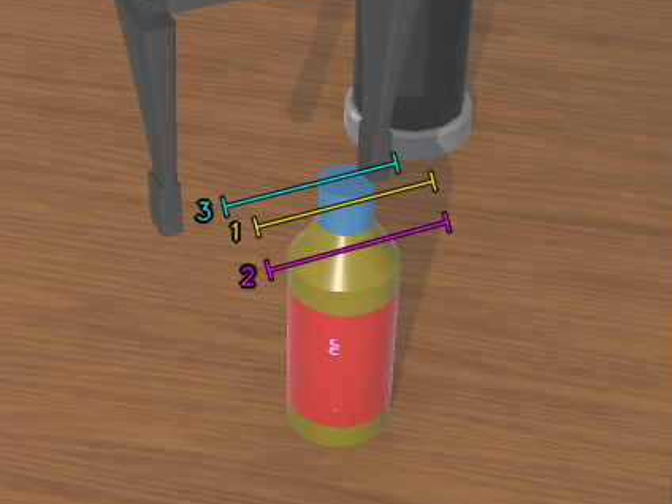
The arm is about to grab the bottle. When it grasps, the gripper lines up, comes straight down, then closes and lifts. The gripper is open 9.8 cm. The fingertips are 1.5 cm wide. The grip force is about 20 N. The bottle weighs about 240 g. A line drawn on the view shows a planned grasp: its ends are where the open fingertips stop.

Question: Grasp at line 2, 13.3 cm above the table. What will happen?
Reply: A finger catches its edge, and pushes it aside.
